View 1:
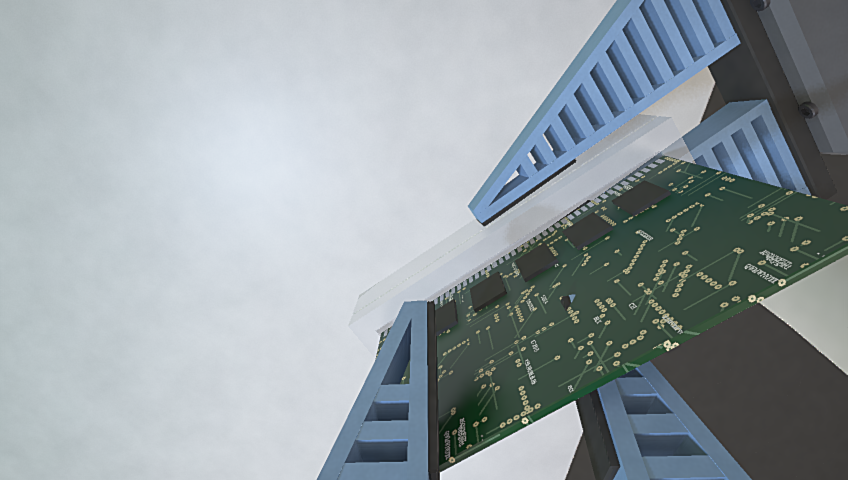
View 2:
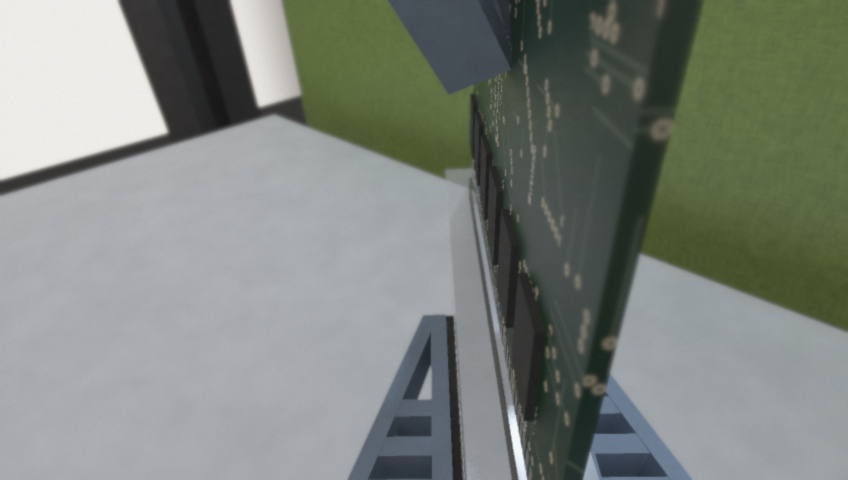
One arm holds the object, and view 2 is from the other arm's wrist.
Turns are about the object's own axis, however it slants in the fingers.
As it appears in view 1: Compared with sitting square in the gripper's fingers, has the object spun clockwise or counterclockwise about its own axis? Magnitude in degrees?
Counterclockwise, 32 deg
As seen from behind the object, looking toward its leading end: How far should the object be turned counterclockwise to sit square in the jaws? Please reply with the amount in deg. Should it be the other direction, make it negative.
-32
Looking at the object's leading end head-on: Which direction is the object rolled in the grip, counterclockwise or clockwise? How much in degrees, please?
Clockwise, 32 deg
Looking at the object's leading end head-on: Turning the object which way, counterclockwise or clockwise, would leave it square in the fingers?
Counterclockwise
